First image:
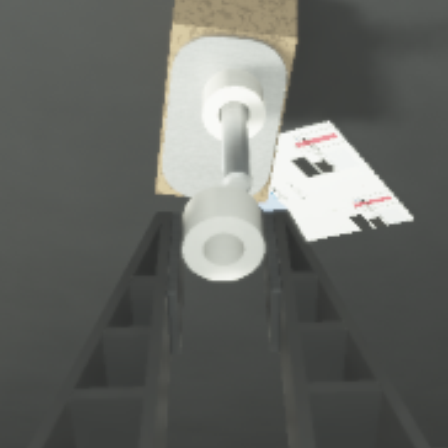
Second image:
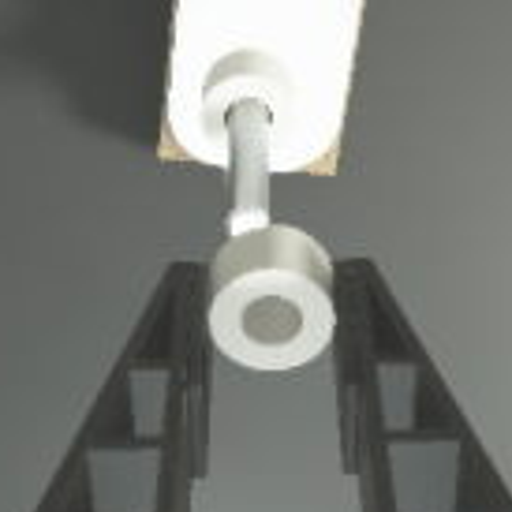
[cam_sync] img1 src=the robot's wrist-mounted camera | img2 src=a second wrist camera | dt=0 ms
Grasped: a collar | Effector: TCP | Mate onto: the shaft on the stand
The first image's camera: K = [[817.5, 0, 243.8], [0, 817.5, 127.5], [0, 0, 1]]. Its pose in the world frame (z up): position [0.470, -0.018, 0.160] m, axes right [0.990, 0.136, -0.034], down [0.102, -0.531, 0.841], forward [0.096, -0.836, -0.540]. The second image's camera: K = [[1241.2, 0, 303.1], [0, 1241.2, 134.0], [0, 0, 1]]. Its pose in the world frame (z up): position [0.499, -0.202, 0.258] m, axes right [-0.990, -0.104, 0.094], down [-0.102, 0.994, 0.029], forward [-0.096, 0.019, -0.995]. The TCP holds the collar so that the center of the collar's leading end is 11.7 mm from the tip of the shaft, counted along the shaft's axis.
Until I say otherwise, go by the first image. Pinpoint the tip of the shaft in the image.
[237, 186]

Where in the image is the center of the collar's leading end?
[222, 216]

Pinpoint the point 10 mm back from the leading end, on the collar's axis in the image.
[223, 245]

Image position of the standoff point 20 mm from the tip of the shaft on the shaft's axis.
[240, 239]

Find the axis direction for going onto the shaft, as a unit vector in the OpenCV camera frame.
[-0.03, -0.49, 0.87]

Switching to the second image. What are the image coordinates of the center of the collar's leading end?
[271, 273]

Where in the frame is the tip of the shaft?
[247, 228]

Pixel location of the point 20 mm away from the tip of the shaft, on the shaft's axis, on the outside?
[246, 309]

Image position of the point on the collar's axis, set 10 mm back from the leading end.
[271, 315]

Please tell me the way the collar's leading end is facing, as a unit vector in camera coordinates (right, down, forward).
[-0.02, -0.48, 0.88]

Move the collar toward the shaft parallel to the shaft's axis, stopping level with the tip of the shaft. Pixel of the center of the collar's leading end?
[270, 227]

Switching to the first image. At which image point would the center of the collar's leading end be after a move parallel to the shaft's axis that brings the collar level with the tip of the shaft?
[221, 186]

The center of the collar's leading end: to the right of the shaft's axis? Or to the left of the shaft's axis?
Left

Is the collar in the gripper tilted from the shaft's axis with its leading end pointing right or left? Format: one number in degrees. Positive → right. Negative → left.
-1

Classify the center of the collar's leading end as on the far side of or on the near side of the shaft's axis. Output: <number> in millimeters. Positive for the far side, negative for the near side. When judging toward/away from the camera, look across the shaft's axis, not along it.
-0.1
